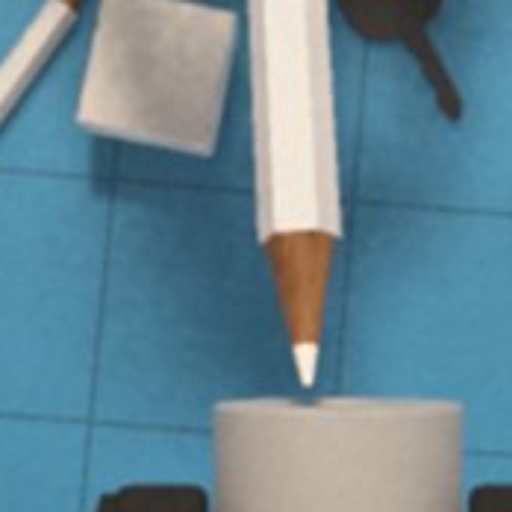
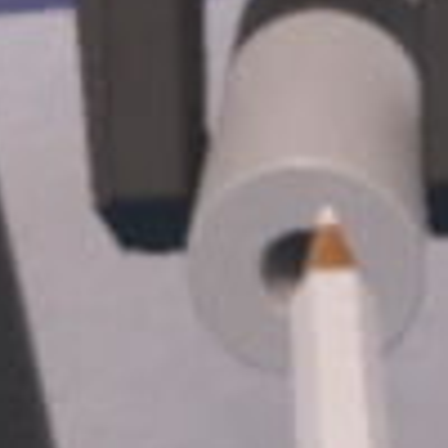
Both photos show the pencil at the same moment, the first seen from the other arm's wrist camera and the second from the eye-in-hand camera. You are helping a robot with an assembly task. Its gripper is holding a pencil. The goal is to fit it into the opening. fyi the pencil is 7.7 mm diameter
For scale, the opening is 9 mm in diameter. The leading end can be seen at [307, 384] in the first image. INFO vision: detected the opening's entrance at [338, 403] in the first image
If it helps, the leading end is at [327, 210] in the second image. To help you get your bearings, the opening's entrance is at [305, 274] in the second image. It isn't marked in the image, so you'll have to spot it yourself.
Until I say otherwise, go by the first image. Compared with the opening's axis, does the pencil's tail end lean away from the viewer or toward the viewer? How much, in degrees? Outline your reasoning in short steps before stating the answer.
If it were straight, the pencil would be seen about 88° from end-on
It's seen about 100° from end-on
Its tail end leans 100 - 88 = 12° away from the viewer, so its leading end points toward the viewer
Answer: 12° away
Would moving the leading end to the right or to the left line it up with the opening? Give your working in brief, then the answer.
Leading end at [307, 384], opening at [338, 403]
Gap along the axis ≈ 2.0 mm
Pushed straight in, it lands at [307, 407]
Its miss has a component of 31.0 px to the left
Scale that way ≈ 10.85 px/mm
Offset = 31.0 / 10.85 = 2.9 mm
Answer: Right
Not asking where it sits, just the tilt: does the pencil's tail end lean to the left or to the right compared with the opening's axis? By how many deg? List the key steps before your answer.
Leading end at [307, 384]
30 mm back along its center line: [291, 77]
If it were straight, that would be at [308, 55]
The difference has a component of 18.3 px to the left
At about 10.56 px/mm, that's 18.3 / 10.56 = 1.7 mm
Its tail end leans asin(1.7 / 30) = 3° that way, so its leading end points to the right
Answer: 3° left
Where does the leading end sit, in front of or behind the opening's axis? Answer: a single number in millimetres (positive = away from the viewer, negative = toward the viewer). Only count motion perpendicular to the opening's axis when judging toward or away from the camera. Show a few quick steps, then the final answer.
The first image: leading end at [307, 384], opening at [338, 403]
The second image: leading end at [327, 210], opening at [305, 274]
Let g be the gap along the axis, d the offset away from the first image's camera, and s the offset to the right in the first image
s ≈ -2.9 mm
In the first image it looks 1.7 mm out along the axis: 1.0 g + 0.05 d = 1.7
In the second image it looks -6.2 mm out along the axis: 0.44 g + 0.88 d + 0.17 s = -6.2
Solving: g = 2.1 mm, d = -7.5 mm
Answer: -7.5
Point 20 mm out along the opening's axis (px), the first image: [338, 194]
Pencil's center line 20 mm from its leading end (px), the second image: [336, 346]
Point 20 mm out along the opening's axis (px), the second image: [295, 373]
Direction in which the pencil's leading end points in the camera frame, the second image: [-0.07, -0.72, 0.70]
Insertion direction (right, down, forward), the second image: [0.00, -0.56, 0.83]
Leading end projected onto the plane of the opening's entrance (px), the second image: [328, 201]
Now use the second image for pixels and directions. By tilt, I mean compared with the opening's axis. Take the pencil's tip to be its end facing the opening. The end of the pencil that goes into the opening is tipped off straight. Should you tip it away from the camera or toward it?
away
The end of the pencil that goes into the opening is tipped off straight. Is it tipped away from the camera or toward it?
toward
